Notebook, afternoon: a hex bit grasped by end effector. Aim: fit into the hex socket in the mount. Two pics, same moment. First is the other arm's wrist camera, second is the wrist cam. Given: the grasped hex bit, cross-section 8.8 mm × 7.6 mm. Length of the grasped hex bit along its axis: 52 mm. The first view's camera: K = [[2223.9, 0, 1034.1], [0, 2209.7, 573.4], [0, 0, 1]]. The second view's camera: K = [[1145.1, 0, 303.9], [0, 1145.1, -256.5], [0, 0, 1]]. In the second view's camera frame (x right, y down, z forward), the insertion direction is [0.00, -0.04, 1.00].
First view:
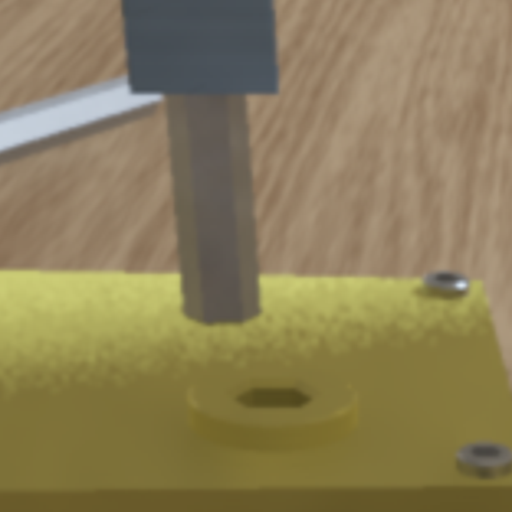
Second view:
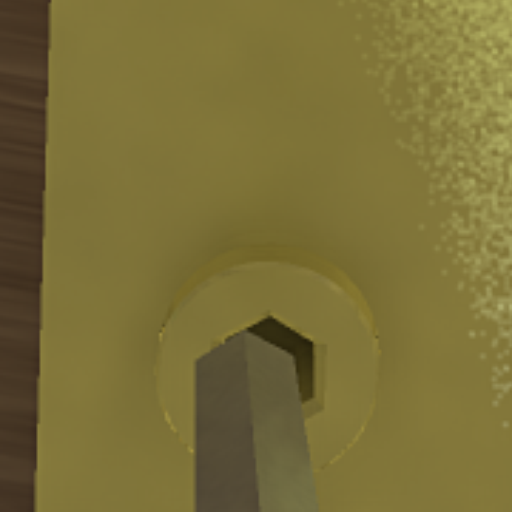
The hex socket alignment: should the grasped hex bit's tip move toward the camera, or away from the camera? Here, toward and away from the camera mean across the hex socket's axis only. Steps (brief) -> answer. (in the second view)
The second view: tip at (243,383), hex socket at (267,375)
The first view: tip at (223,318), hex socket at (273,393)
Let g be the gap along the axis, d the offset away from the second view's camera, and s the offset to the right in the second view
s ≈ -1.9 mm
In the second view it looks 0.6 mm out along the axis: 0.51 g + 0.86 d + 0.01 s = 0.6
In the first view it looks 8.8 mm out along the axis: 0.93 g - 0.01 d + 0.37 s = 8.8
Solving: g = 10.2 mm, d = -5.3 mm
Answer: Away
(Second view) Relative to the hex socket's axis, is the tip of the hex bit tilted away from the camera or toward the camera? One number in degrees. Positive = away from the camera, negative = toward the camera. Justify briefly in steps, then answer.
Tip at (243,383)
10 mm back along its center line: (250,463)
If it were straight, that would be at (235,469)
The difference has a component of 6.3 px toward the camera
At about 14.28 px/mm, that's 6.3 / 14.28 = 0.4 mm
Its tail end leans asin(0.4 / 10) = 2° that way, so its tip points away from the camera
Answer: 2
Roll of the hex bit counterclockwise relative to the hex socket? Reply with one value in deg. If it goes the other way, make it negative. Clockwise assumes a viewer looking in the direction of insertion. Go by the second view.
2
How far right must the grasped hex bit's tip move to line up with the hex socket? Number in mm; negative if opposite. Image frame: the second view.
1.9
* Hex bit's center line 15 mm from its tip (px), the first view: (213,192)
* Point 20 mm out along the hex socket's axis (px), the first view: (269,235)
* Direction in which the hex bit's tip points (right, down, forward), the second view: [-0.10, 0.00, 1.00]
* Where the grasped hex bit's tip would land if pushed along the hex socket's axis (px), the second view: (250,312)
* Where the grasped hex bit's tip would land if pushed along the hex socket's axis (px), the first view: (225,398)
